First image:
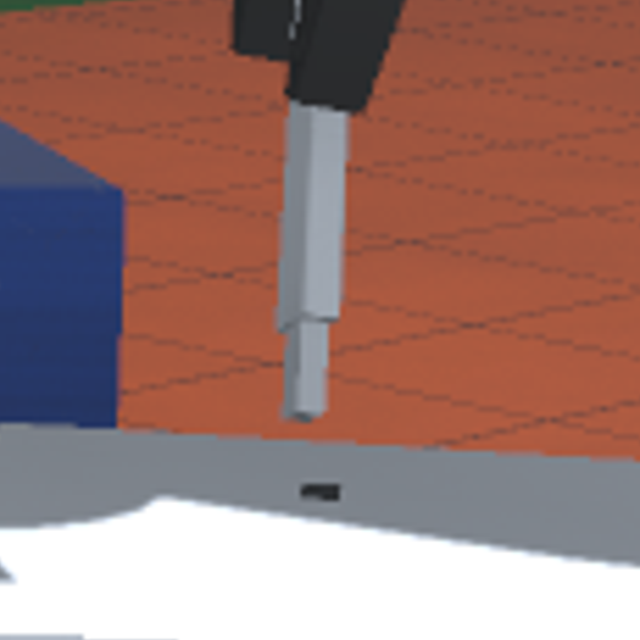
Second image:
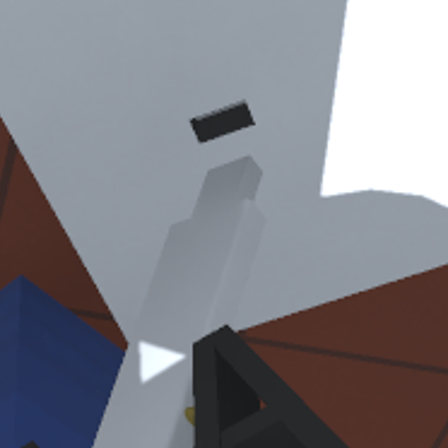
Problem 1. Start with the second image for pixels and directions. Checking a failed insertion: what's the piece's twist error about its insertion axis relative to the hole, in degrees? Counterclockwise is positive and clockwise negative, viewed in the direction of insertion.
15°
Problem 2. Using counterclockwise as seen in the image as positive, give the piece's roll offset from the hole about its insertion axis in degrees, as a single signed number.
15
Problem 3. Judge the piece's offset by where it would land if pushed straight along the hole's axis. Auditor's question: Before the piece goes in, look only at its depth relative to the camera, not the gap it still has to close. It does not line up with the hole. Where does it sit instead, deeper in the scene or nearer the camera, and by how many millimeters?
Deeper in the scene, 1.7 mm
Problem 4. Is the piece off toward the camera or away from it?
away
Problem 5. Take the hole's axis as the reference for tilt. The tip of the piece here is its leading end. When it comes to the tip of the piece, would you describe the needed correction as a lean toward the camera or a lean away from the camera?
Away
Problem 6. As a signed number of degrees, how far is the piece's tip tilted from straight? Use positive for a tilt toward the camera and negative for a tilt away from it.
+4°
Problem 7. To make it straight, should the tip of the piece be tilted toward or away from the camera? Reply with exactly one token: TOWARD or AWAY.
AWAY
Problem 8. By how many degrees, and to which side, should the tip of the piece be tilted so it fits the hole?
20° to the left
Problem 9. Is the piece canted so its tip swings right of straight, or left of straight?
Right
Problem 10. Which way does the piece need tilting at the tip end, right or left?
Left
